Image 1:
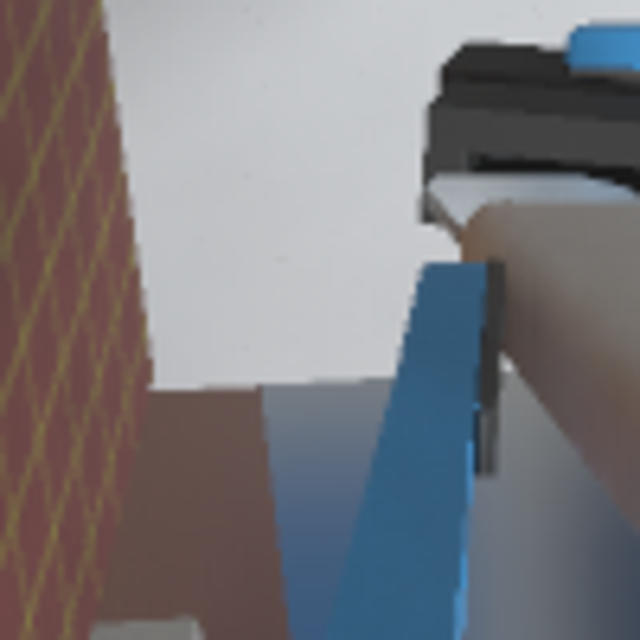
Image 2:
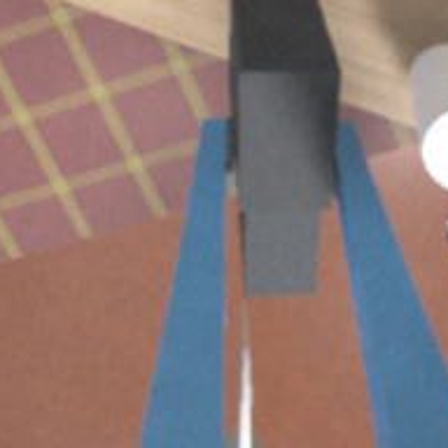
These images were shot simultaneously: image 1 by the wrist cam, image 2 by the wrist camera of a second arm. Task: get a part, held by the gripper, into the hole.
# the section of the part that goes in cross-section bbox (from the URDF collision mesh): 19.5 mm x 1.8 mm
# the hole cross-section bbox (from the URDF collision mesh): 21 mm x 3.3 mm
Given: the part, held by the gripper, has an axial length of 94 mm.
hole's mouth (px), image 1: (556, 176)
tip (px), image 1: (508, 180)
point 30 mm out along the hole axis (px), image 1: (535, 231)
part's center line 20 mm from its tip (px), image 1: (553, 220)
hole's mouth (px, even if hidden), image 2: (271, 229)
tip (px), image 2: (245, 324)
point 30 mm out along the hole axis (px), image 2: (268, 332)
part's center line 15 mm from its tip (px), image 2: (243, 387)
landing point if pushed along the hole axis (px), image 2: (247, 219)
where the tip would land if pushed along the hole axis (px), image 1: (534, 130)

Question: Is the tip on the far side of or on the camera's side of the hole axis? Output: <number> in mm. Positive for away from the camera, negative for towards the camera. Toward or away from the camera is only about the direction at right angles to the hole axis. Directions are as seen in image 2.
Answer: 2.4

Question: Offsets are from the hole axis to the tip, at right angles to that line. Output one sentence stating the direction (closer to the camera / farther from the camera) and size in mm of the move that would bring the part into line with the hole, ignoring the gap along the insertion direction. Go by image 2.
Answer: Move it 2.4 mm closer to the camera.

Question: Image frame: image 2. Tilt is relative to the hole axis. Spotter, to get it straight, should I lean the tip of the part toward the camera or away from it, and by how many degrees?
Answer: Toward the camera, 17°

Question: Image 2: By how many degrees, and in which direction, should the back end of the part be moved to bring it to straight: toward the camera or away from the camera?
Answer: 17°, away from the camera

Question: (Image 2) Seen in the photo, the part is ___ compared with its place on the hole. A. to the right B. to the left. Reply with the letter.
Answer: B

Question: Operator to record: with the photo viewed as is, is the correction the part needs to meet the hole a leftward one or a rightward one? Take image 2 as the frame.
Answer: Rightward
